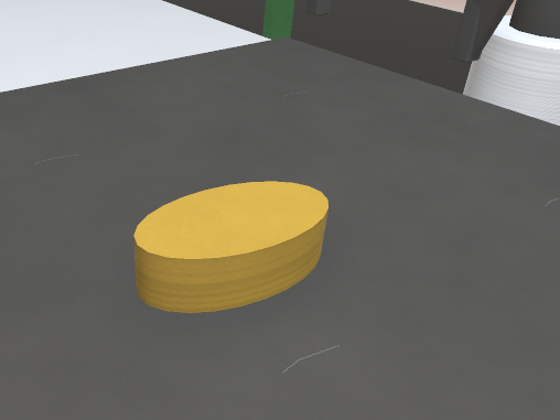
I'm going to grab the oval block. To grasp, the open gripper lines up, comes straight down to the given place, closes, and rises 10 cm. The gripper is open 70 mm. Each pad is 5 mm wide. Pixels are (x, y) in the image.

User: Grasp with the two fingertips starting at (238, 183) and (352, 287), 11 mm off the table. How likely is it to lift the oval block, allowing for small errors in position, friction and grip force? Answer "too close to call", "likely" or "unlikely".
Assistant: likely
